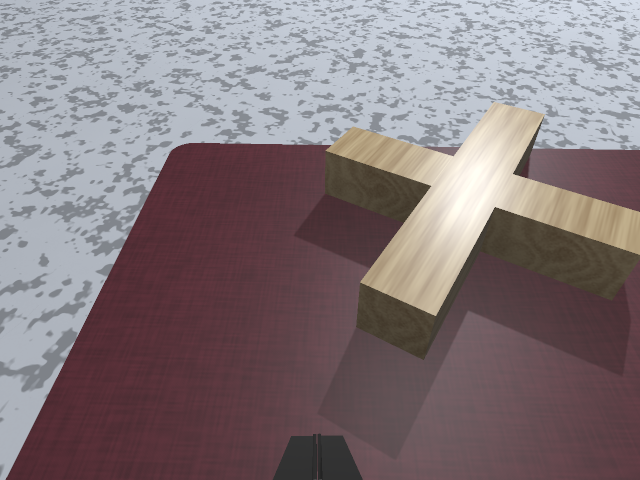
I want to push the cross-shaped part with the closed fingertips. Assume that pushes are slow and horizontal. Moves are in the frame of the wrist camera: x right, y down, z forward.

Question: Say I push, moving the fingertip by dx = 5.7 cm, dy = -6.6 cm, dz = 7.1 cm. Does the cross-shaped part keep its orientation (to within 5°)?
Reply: Yes.

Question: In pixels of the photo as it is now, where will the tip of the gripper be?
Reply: [441, 232]
